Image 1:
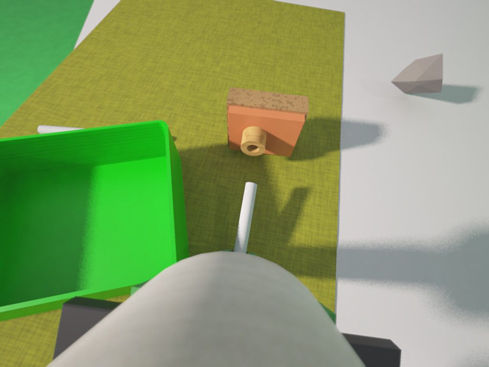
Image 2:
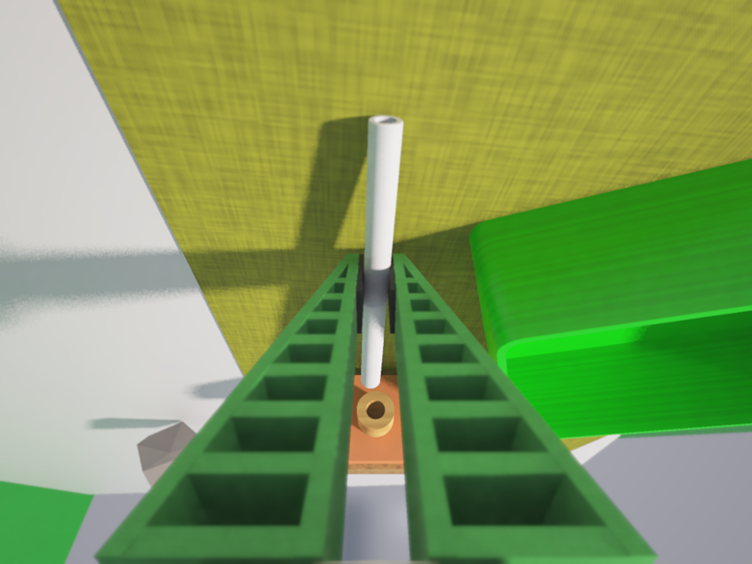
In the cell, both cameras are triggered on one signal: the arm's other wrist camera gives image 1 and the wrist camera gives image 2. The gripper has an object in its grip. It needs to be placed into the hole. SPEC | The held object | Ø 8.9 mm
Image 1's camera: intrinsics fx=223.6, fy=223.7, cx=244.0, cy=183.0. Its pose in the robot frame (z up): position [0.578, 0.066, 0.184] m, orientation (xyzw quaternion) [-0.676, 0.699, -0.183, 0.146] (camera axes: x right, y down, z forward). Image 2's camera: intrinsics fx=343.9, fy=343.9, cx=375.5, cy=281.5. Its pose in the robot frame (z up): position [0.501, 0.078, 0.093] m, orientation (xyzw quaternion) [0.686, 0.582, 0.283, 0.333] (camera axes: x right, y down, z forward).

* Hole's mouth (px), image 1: [252, 148]
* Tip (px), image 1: [251, 184]
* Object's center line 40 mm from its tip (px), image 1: [242, 236]
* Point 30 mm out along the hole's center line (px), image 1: [248, 180]
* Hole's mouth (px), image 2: [375, 409]
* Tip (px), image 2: [370, 380]
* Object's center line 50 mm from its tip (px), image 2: [374, 304]
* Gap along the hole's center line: 30.8 mm
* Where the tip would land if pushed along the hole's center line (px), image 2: [371, 402]
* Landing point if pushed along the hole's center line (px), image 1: [255, 151]
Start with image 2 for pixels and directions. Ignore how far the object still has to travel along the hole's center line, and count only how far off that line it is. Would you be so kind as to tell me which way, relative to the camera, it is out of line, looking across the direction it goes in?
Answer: Away from the camera
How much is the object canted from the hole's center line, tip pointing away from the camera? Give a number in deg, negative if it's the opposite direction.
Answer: -11.2
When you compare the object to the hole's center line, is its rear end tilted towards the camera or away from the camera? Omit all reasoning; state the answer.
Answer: Away
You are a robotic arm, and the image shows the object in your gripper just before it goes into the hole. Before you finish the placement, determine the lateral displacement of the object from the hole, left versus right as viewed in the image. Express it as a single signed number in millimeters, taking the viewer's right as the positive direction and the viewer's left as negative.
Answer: -2.4 mm
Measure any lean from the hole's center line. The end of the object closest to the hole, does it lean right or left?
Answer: It leans left.
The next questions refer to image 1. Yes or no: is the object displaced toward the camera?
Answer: No
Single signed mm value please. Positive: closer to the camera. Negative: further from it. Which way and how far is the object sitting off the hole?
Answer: -4.0
